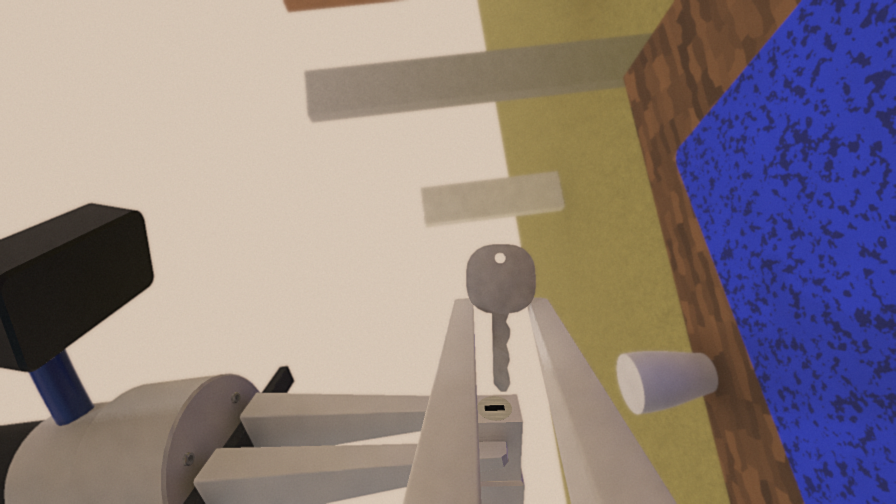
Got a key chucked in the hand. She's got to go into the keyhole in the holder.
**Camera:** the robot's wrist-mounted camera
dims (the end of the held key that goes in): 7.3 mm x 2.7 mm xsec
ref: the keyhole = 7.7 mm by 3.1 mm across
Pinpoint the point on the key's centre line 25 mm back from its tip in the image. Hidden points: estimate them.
(501, 323)

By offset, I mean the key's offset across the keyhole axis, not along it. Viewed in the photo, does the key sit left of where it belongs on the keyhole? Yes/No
No

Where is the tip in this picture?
(503, 391)

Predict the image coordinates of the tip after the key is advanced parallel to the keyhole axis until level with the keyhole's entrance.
(502, 411)

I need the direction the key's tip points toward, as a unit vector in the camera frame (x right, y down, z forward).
[0.02, 1.00, -0.07]

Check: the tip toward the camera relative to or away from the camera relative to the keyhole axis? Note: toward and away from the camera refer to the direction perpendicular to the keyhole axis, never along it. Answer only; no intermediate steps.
toward

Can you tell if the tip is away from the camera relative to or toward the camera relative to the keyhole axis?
toward

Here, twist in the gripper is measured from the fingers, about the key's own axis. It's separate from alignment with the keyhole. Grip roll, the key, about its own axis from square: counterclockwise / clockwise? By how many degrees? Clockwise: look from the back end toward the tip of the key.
0 degrees

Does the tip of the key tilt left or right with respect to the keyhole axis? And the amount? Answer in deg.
2 degrees right

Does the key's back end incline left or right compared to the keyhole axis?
left

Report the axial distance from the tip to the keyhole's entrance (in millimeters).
9.7

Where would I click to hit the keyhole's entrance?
(494, 408)

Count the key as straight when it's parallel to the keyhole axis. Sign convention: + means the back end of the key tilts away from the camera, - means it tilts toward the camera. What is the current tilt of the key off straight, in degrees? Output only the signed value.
+26

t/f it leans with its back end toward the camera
false
